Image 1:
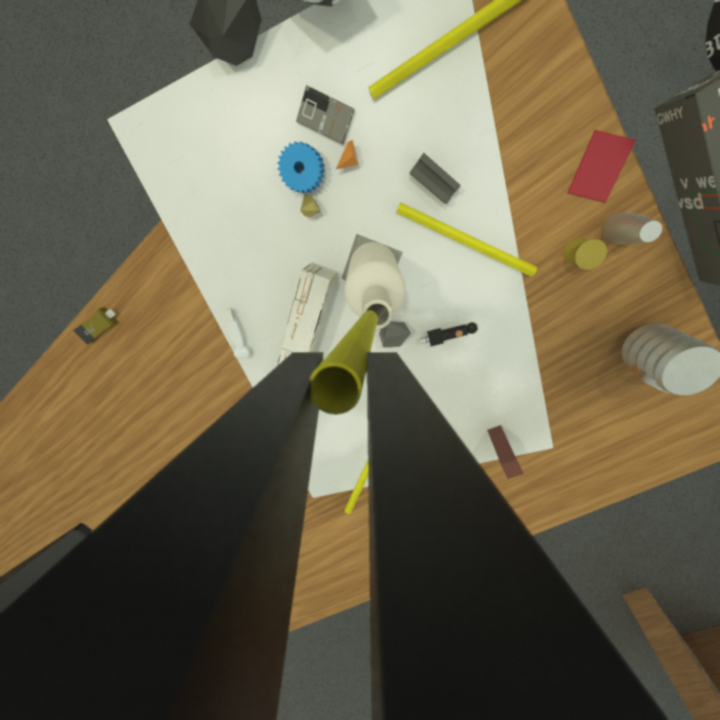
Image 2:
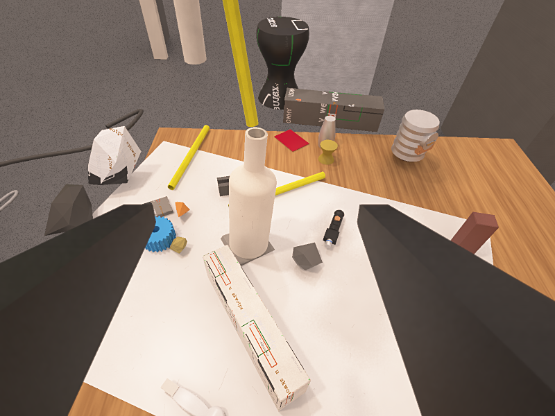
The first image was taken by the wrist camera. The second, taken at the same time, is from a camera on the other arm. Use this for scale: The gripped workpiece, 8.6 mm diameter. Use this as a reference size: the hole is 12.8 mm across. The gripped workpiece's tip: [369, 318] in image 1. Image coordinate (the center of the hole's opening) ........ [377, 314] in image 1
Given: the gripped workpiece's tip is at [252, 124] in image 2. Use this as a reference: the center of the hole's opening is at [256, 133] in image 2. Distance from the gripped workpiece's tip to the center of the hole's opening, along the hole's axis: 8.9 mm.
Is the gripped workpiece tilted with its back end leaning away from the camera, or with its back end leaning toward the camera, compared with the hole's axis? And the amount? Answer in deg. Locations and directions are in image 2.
Away, 7°
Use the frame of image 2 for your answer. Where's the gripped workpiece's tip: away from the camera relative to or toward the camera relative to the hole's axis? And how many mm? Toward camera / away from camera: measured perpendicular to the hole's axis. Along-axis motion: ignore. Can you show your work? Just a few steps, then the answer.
Image 2: leading end at [252, 124], hole at [256, 133]
Image 1: leading end at [369, 318], hole at [377, 314]
Let g be the gap along the axis, d the offset away from image 2's camera, and s the offset to the right in image 2
s ≈ -3.3 mm
In image 2 it looks 5.9 mm out along the axis: 0.84 g + 0.54 d = 5.9
In image 1 it looks -4.2 mm across the axis (right is positive): 0.83 d + 0.56 s = -4.2
Solving: g = 8.8 mm, d = -2.8 mm
=> Toward, 2.8 mm
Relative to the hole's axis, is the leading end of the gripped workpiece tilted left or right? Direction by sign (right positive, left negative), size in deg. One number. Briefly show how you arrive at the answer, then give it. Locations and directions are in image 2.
Leading end at [252, 124]
50 mm back along its center line: [238, 47]
If it were straight, that would be at [257, 50]
The difference has a component of 18.7 px left
At about 1.66 px/mm, that's 18.7 / 1.66 = 11.3 mm
Its back end leans asin(11.3 / 50) = 13° that way, so its leading end points right
=> 13
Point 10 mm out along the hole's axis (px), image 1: [377, 320]
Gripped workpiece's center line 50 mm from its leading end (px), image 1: [363, 330]
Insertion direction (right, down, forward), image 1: [0.01, -0.44, 0.90]
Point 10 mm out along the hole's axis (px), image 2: [257, 121]
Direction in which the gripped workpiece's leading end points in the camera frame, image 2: [0.13, 0.76, 0.64]
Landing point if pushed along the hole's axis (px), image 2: [251, 135]
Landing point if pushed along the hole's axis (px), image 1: [369, 313]
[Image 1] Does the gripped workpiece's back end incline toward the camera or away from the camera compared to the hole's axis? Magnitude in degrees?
Toward, 15°
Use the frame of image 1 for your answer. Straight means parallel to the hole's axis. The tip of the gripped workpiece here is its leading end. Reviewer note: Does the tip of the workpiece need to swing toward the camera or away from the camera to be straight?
The tip needs to swing 15° toward the camera.
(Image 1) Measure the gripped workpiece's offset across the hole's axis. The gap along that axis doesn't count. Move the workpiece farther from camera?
Yes
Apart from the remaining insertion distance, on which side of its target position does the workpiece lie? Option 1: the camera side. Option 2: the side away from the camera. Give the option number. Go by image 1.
1
